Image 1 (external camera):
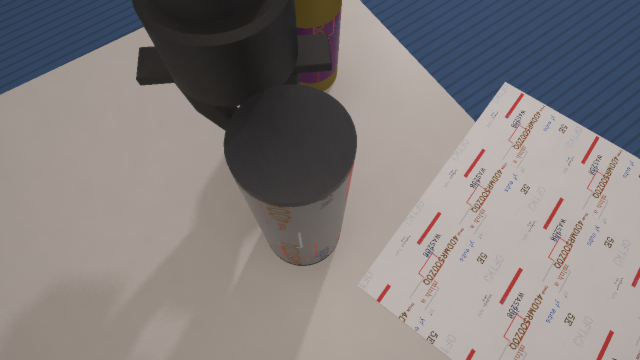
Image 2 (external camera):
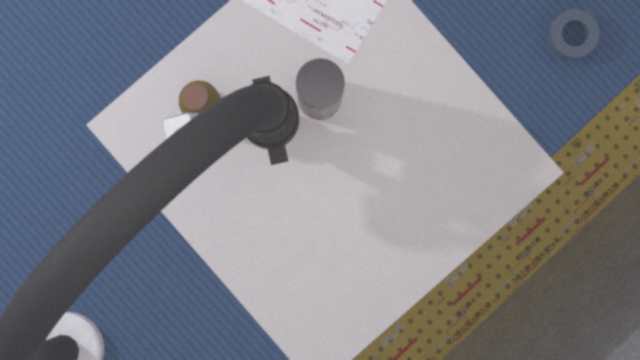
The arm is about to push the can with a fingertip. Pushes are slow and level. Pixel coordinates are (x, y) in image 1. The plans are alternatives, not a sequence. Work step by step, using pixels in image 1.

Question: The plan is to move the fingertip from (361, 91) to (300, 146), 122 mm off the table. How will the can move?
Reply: Center of mass: (298, 196)
The push is 122 mm up, and the edge of the base is 26 mm past the center of mass.
Tipping takes table friction over about 0.2, and most tables have more.
Answer: It starts to tip over.

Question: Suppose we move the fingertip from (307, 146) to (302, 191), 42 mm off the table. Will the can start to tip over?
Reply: Center of mass: (298, 196)
The push is 42 mm up, and the edge of the base is 26 mm past the center of mass.
Tipping takes table friction over about 0.6, and most tables have less.
Answer: No.
